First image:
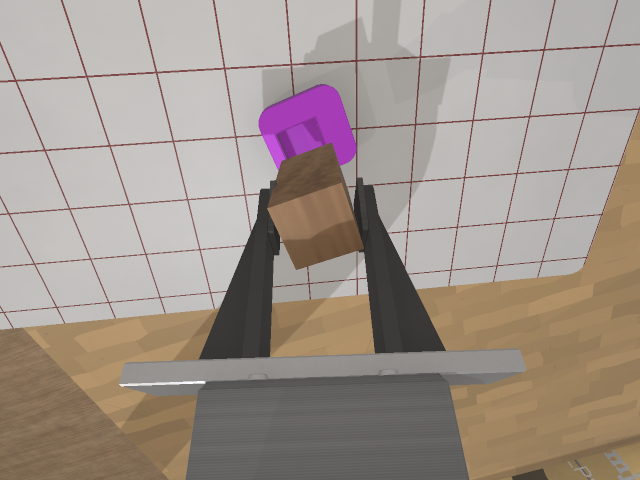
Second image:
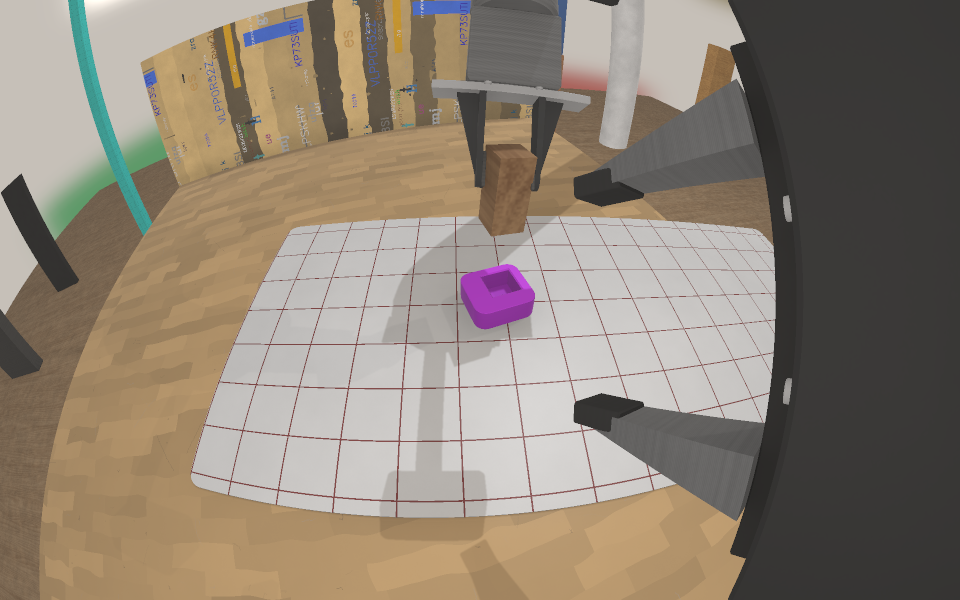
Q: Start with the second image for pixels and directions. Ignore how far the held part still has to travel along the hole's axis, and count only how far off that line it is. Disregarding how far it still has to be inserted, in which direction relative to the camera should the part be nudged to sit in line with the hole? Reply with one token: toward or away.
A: toward

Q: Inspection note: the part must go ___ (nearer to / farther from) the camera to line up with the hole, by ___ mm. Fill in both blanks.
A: Nearer to, 3.0 mm

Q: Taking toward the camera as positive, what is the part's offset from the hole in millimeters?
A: -3.0 mm

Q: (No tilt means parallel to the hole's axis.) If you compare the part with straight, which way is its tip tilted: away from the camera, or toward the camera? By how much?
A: Toward the camera, 2 degrees

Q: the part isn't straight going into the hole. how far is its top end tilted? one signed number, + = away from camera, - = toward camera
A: +2°

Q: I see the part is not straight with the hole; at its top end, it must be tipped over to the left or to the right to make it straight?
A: It must be tipped to the left.

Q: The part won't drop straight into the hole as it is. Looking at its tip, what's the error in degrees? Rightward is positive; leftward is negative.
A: -4°

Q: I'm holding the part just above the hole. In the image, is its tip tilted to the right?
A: No

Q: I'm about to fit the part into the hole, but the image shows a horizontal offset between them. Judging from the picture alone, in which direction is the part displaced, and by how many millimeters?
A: Left, 3.6 mm.

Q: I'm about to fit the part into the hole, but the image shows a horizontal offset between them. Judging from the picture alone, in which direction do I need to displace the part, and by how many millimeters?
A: Right, 3.6 mm.

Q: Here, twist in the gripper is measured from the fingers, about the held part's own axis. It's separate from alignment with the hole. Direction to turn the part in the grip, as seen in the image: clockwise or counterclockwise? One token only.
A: clockwise

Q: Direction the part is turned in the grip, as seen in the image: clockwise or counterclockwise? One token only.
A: counterclockwise

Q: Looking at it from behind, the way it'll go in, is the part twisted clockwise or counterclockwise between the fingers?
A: counterclockwise
